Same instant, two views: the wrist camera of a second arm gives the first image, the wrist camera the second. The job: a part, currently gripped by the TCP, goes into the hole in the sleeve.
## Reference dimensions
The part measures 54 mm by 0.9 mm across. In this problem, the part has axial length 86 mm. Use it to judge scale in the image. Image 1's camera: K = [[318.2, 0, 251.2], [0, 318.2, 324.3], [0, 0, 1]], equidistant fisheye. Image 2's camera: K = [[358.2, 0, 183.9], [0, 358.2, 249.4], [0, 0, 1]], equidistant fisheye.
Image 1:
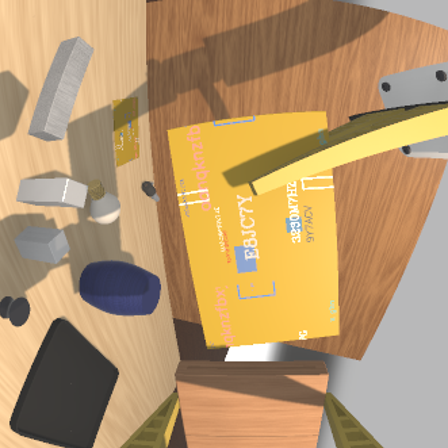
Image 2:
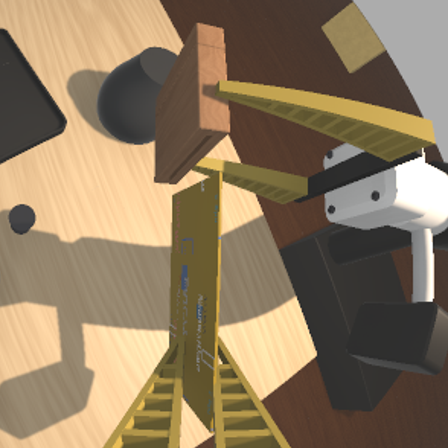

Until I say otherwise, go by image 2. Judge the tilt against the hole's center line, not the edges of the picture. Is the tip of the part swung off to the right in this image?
Yes.
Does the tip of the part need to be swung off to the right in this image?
No.
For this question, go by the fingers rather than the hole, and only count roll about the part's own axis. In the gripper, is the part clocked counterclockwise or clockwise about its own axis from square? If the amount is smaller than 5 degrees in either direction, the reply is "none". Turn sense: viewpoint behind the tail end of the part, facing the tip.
clockwise
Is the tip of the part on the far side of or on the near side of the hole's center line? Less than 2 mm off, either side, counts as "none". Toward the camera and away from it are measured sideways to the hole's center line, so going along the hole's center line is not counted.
near side
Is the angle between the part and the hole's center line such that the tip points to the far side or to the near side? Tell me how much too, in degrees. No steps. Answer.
7 degrees to the near side
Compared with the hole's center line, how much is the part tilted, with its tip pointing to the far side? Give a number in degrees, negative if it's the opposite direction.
-7
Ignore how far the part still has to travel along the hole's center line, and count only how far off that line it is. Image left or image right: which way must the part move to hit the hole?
Image left
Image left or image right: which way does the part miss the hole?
Image right
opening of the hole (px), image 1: (251, 368)
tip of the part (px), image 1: (273, 342)
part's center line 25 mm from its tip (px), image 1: (266, 284)
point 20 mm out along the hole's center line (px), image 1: (251, 325)
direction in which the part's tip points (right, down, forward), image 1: [0.12, 0.89, 0.44]
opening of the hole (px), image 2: (185, 161)
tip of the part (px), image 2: (192, 185)
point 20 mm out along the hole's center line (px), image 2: (185, 209)
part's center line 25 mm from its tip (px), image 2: (191, 251)
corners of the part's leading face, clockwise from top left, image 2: (173, 194), (217, 172), (220, 172), (175, 194)
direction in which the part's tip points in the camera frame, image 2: [0.02, -1.00, -0.01]
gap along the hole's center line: 12.6 mm
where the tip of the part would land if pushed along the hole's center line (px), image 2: (192, 154)
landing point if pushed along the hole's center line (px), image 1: (272, 368)
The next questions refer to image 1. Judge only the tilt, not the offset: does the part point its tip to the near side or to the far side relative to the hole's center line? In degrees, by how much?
1 degree to the far side
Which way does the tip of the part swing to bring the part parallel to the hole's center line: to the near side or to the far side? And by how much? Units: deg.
1 degree to the near side
